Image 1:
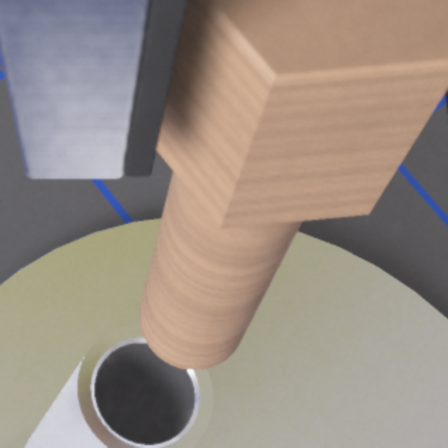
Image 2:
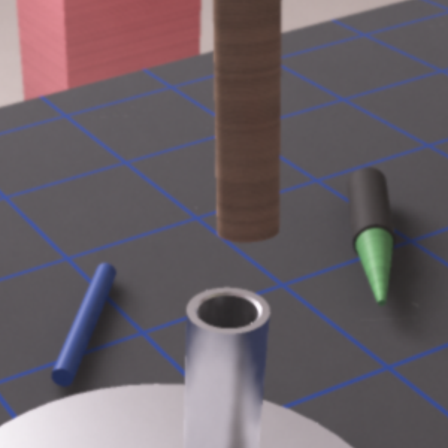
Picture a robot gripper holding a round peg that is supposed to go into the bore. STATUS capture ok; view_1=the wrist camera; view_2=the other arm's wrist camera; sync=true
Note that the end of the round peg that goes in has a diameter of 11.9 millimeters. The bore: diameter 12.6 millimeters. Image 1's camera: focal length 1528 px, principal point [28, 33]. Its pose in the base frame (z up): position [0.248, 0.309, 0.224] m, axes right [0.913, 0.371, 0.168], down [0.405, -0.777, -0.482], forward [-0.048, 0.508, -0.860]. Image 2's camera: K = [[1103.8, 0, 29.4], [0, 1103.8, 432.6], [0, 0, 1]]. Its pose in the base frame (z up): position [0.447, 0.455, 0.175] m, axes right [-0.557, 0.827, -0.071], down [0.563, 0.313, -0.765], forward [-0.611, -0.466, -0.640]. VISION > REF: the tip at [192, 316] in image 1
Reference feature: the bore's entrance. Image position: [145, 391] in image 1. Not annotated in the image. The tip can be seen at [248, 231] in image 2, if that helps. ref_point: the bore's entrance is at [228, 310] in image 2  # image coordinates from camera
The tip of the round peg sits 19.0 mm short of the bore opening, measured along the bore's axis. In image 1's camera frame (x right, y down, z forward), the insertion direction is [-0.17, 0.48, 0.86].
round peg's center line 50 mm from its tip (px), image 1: [251, 158]
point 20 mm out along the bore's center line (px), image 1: [188, 340]
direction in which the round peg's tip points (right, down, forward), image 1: [0.00, 0.43, 0.90]
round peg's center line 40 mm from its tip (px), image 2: [247, 15]
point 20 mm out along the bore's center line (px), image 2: [232, 224]
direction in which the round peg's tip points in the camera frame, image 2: [0.10, 0.86, 0.49]
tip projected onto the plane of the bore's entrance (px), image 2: [243, 313]
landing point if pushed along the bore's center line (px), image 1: [151, 367]

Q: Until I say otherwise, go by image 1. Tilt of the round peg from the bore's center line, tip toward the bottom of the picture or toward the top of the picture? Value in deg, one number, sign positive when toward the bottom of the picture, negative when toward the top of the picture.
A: -4

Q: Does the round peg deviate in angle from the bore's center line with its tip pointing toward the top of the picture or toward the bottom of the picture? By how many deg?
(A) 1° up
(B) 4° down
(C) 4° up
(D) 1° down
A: C

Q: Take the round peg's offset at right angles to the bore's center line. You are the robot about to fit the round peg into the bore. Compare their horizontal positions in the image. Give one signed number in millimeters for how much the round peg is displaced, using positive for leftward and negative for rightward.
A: -0.9 mm

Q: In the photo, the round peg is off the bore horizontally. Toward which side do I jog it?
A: The left side

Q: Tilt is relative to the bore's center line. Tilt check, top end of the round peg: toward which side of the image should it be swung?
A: Right

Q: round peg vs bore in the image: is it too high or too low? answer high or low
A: high
